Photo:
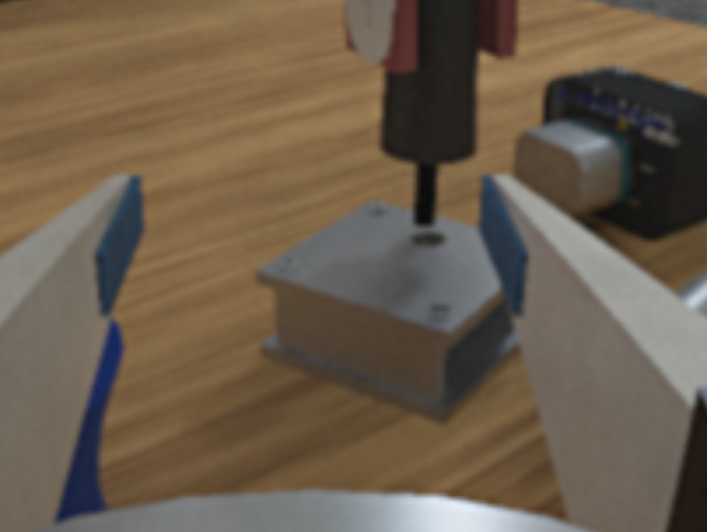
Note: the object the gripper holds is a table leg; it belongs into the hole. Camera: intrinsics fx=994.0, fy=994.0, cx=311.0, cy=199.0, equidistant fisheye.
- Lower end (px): (424, 223)
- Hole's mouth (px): (428, 238)
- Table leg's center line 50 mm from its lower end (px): (433, 24)
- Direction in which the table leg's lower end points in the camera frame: [0.00, 0.92, 0.39]
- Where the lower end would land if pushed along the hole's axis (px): (423, 232)
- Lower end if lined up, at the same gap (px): (428, 230)
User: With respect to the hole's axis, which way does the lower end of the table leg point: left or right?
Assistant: Left
